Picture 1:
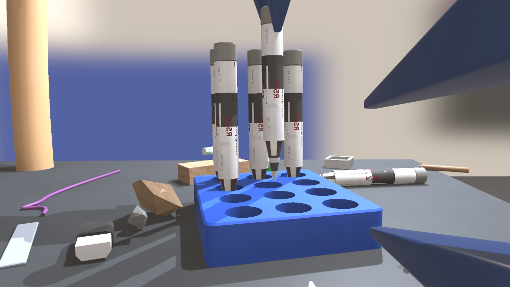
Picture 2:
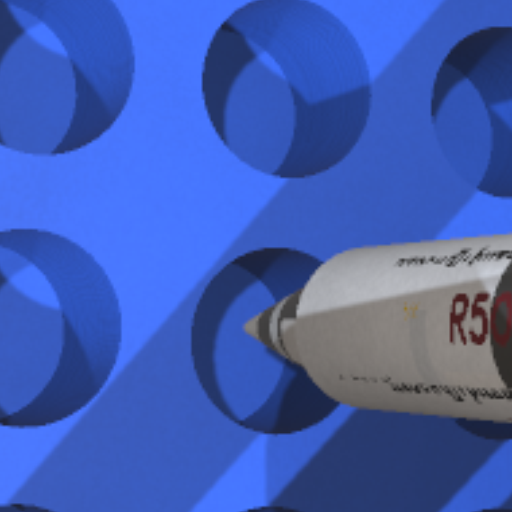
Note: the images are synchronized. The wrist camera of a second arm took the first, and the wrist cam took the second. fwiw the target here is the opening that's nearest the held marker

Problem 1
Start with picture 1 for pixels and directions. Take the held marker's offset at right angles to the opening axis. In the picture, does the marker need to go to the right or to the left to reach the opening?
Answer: It needs to go to the left.
